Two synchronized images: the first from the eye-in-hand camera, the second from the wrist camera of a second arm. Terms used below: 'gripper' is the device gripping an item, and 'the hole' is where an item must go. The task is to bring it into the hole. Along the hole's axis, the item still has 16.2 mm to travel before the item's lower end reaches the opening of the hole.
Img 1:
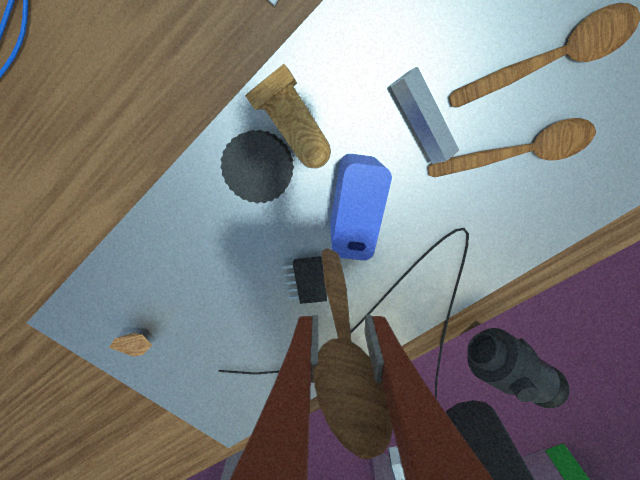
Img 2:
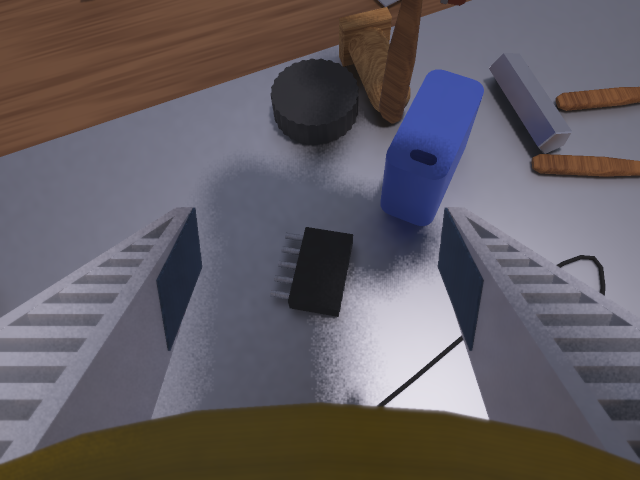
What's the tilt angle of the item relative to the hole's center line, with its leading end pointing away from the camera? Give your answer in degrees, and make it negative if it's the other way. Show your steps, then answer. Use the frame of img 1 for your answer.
If it were straight, the item would be seen about 27° from end-on
It's seen about 28° from end-on
Its rear end leans 28 - 27 = 1° further from the camera, so its leading end points nearer to the camera
Answer: -1
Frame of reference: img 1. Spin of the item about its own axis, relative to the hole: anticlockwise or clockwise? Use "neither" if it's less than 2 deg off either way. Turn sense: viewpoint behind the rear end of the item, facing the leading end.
clockwise
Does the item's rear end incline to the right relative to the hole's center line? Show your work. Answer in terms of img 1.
Leading end at (330, 251)
50 mm back along its center line: (338, 301)
If it were straight, that would be at (332, 299)
The difference has a component of 5.3 px to the right
At about 2.13 px/mm, that's 5.3 / 2.13 = 2.5 mm
Its rear end leans asin(2.5 / 50) = 3° that way, so its leading end points to the left
Answer: yes
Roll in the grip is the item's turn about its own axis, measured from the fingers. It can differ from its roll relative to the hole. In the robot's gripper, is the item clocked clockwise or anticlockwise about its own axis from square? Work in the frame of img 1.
clockwise
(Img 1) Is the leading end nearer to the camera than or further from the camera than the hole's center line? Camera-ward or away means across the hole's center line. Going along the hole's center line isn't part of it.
nearer
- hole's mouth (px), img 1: (356, 246)
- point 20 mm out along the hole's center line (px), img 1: (360, 260)
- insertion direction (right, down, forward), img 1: [0.01, -0.41, 0.91]
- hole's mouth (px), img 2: (423, 157)
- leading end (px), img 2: (389, 118)
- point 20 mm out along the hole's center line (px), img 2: (429, 129)
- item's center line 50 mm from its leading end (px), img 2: (406, 30)
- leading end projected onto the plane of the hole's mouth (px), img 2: (386, 141)
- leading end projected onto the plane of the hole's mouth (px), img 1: (329, 240)
